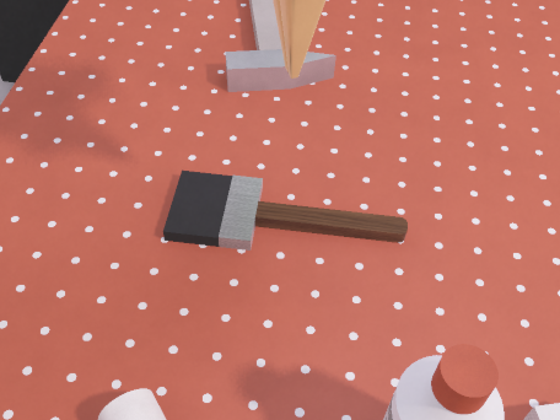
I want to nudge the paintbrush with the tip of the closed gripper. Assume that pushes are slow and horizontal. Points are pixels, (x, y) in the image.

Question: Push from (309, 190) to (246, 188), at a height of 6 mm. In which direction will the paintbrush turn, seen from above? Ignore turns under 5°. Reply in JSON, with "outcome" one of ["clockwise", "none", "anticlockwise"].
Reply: {"outcome": "anticlockwise"}

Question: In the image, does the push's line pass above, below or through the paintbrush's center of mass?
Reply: Above it

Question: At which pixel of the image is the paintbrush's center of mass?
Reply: (255, 213)

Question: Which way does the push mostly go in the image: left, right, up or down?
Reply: left
